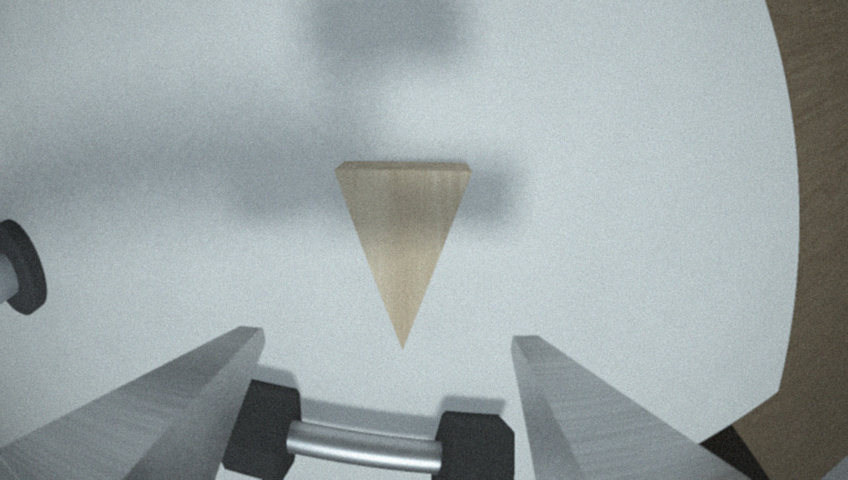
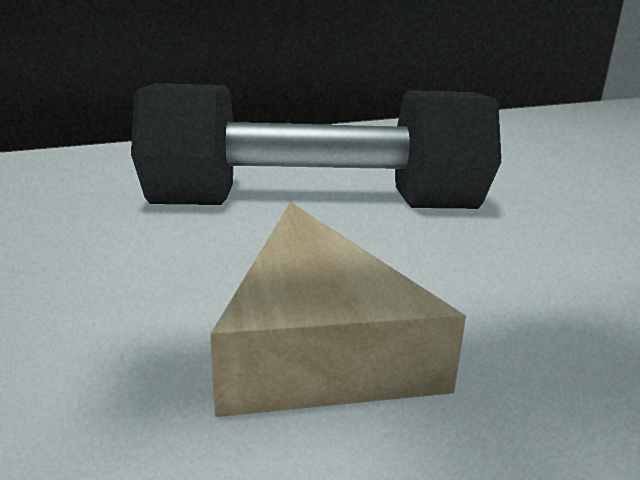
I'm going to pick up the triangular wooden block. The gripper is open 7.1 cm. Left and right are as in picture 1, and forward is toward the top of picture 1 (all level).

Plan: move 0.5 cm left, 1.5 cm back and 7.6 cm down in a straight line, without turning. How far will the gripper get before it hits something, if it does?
All the way
